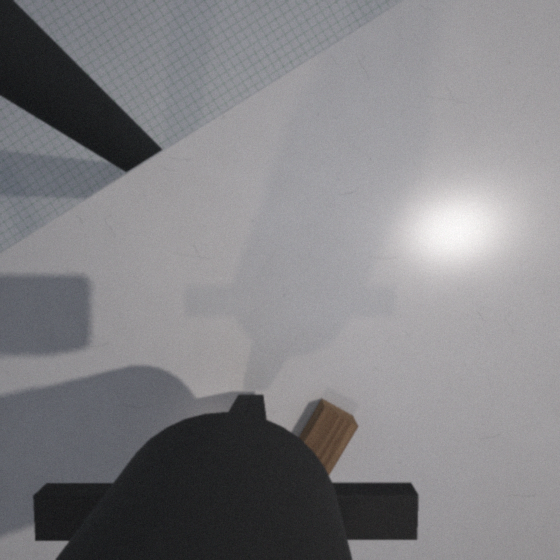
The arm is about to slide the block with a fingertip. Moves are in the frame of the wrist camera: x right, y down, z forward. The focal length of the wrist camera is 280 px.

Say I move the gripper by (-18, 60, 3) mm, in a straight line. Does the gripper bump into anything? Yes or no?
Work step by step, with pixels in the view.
Path of the gripper's tip: (251, 398) to (221, 497)
Height above the table: 7 mm to 7 mm
Nothing is in the way.
Answer: No
